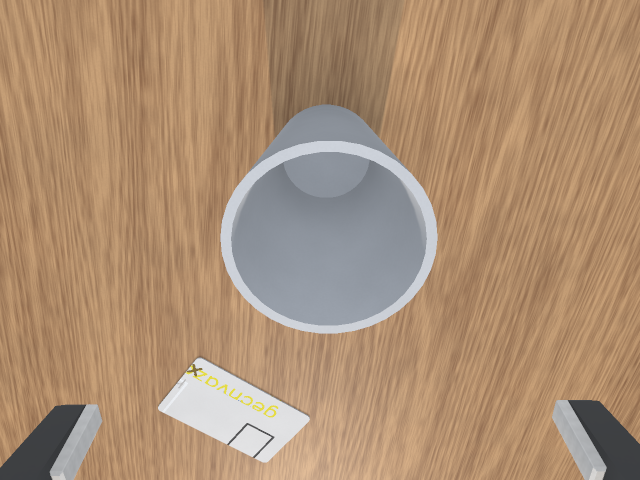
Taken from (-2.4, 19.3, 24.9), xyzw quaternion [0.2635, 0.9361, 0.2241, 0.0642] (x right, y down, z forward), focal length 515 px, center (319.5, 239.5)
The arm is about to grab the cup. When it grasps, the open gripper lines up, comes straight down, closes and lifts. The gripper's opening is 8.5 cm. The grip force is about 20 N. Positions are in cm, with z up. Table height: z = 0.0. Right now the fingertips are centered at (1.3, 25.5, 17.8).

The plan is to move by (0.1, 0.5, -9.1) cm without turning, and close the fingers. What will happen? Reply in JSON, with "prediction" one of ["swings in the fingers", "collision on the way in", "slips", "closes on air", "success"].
{"prediction": "success"}

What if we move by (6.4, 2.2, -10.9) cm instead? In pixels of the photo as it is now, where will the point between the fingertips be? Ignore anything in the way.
(222, 308)

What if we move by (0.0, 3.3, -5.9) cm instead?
(378, 335)
